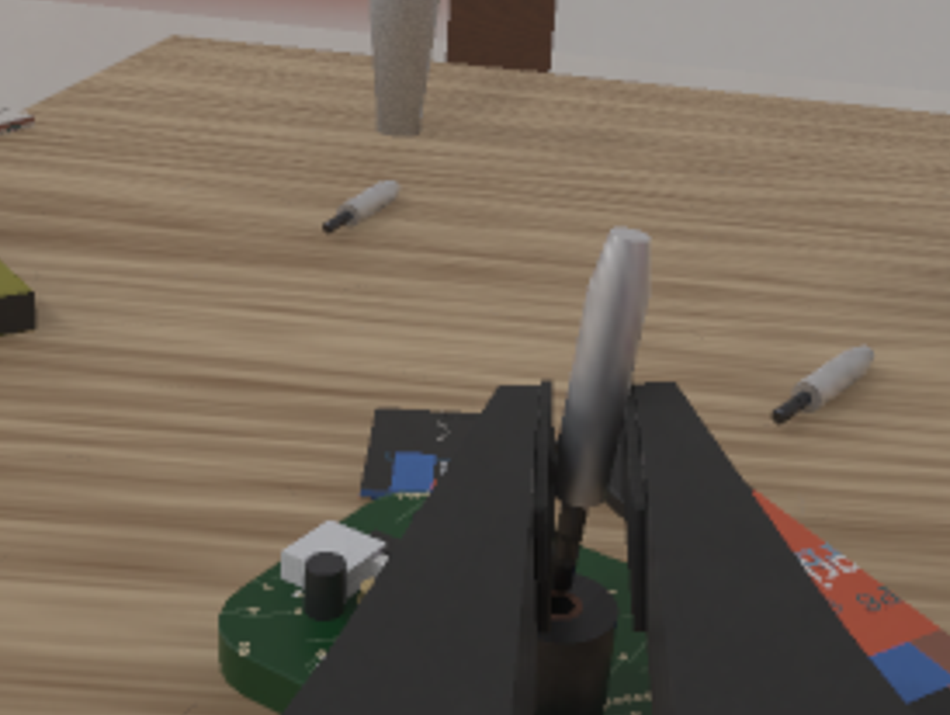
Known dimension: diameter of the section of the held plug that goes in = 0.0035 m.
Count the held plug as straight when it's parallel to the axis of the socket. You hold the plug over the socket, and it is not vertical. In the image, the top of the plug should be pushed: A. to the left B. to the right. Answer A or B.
A
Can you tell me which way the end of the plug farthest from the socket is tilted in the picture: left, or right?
Right
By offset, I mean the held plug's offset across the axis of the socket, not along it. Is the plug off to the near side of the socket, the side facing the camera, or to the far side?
far
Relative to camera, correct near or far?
Near
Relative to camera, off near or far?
Far
